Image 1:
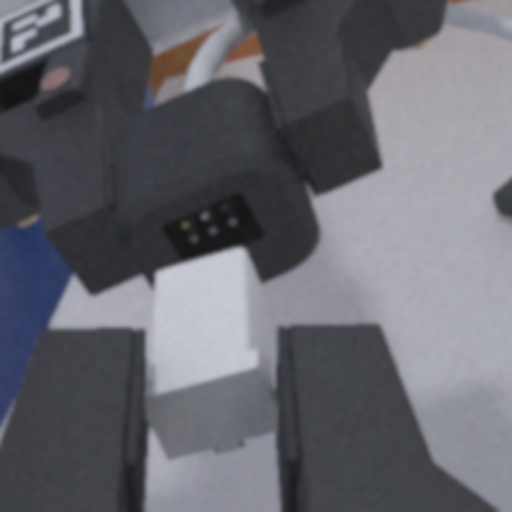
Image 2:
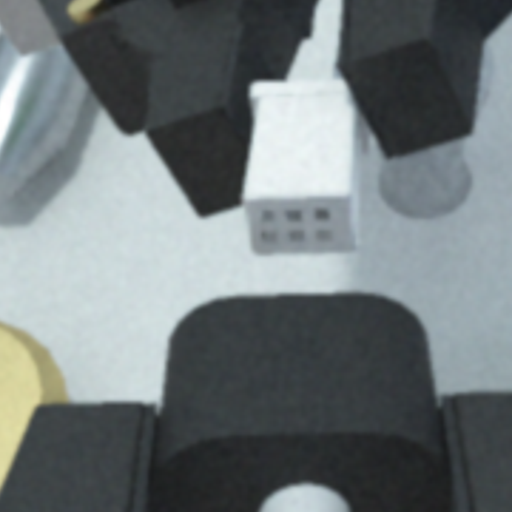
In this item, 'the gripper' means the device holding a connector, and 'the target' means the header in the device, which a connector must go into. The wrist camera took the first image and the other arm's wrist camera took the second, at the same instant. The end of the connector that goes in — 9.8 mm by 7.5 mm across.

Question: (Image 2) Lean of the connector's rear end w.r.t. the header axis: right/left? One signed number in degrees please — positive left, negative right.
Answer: -5
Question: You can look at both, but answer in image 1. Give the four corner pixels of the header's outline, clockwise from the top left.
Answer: (159, 226), (240, 190), (267, 236), (188, 271)
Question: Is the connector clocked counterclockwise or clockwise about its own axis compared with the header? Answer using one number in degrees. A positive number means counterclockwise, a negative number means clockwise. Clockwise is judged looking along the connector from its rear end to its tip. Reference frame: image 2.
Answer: -5
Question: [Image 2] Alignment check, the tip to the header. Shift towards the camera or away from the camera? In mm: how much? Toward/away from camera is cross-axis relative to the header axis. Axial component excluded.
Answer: Away, 4.5 mm
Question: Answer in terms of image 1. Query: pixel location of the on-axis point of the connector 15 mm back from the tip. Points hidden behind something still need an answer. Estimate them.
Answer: (211, 401)
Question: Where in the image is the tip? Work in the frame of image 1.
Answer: (211, 284)
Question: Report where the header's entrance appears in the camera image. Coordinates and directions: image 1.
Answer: (213, 231)
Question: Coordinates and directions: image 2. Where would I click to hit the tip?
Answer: (299, 226)
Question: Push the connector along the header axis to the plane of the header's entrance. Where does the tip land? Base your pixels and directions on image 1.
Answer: (197, 205)
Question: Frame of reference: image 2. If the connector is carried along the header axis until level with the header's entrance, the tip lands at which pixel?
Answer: (301, 316)
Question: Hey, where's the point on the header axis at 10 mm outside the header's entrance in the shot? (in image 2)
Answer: (300, 280)
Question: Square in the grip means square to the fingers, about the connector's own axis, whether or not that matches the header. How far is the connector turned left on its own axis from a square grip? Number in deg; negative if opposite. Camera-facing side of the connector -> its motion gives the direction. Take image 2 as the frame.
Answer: -19
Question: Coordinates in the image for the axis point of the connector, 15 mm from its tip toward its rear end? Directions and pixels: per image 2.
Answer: (311, 121)
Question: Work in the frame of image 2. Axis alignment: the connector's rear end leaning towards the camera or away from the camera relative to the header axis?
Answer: Towards
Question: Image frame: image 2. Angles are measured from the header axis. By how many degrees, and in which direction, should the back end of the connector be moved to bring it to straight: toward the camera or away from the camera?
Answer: 6°, away from the camera
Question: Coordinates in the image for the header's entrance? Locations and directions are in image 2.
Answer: (301, 359)
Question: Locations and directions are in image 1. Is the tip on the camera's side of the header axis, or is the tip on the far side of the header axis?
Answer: Camera's side
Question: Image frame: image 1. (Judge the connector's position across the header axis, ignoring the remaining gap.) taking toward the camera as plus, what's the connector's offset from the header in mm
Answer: +4.3 mm
